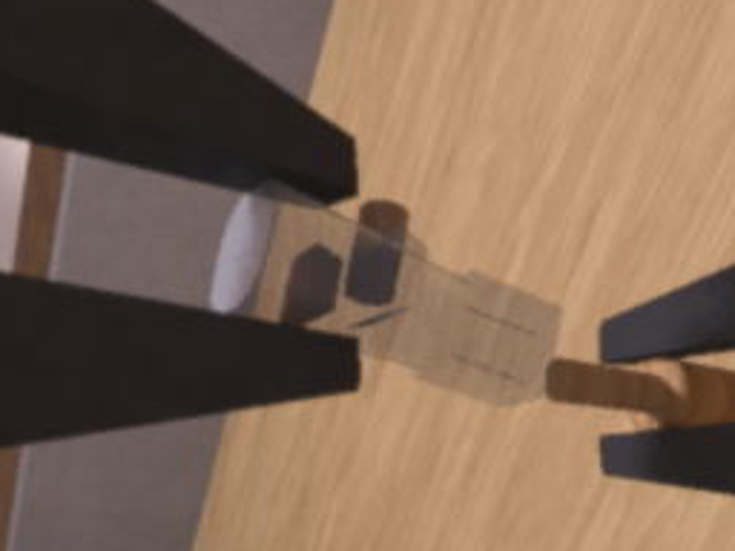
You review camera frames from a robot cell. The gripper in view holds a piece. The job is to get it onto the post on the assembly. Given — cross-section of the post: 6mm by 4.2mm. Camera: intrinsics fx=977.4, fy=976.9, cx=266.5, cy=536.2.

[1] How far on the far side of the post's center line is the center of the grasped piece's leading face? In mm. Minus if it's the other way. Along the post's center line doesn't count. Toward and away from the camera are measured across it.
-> 1.3

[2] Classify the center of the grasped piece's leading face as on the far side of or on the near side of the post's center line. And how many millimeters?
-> 1.3 mm to the far side

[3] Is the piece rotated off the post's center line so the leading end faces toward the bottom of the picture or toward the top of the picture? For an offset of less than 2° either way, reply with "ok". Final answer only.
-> down

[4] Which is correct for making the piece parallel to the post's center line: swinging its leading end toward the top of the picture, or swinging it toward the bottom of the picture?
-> up

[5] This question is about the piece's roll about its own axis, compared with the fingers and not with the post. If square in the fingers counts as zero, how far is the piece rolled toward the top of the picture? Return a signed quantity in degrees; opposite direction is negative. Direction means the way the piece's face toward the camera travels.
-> 2.0

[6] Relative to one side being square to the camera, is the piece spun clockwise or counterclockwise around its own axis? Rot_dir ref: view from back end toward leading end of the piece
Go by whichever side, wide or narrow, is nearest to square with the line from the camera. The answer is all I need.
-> counterclockwise

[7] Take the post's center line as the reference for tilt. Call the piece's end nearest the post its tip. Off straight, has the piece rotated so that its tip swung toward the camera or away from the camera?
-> Toward the camera

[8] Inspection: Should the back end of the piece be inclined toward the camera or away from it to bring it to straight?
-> The back end should be inclined 19.0° toward the camera.

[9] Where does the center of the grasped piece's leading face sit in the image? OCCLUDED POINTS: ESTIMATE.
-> [530, 359]

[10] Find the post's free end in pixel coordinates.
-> [558, 380]

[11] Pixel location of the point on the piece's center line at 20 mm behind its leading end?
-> [404, 310]

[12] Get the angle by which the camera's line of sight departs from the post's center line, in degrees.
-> 33.4

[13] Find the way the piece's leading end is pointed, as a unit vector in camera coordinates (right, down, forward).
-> [0.88, 0.23, 0.41]

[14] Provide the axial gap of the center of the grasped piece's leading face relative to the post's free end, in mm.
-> 5.4

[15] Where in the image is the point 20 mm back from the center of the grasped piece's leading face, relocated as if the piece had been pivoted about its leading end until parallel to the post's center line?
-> [431, 342]

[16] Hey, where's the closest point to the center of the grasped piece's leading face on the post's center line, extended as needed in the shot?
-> [535, 376]

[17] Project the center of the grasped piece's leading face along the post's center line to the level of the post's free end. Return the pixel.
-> [553, 362]
